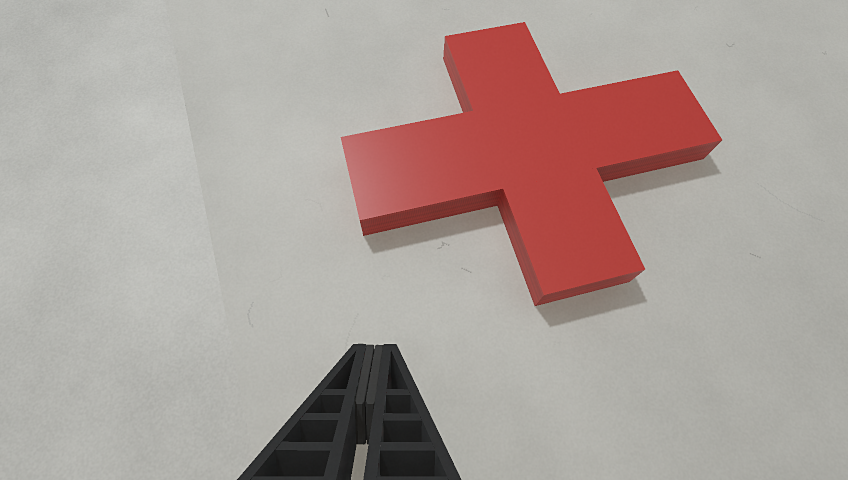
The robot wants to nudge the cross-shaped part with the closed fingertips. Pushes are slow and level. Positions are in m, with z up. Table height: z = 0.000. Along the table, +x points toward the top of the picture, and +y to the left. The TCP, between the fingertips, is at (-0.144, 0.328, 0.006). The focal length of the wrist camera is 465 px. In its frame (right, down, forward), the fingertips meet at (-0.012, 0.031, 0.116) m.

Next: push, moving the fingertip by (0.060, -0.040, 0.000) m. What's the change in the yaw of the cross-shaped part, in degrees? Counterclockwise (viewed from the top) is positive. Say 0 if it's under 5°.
0

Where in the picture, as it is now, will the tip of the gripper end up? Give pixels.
(516, 162)

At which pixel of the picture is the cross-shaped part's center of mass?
(529, 148)

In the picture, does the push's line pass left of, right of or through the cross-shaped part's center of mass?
Through it
